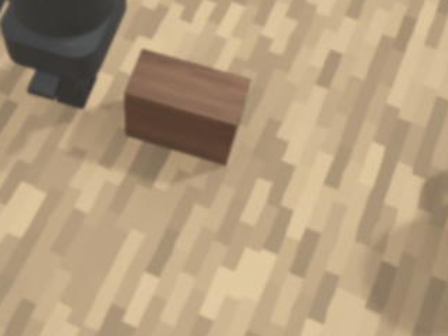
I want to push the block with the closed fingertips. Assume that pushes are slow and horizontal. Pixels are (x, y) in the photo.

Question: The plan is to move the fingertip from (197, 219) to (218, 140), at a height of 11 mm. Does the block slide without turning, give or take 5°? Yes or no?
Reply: No
